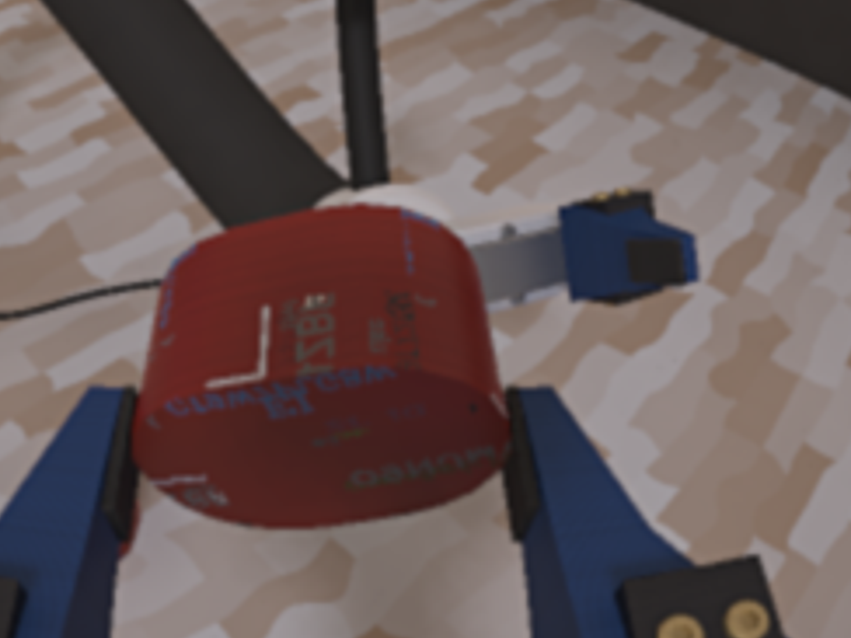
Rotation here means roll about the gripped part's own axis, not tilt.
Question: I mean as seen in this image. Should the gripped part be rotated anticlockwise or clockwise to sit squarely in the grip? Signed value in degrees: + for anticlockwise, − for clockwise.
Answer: -18

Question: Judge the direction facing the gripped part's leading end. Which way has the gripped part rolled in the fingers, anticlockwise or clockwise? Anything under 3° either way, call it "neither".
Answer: Clockwise
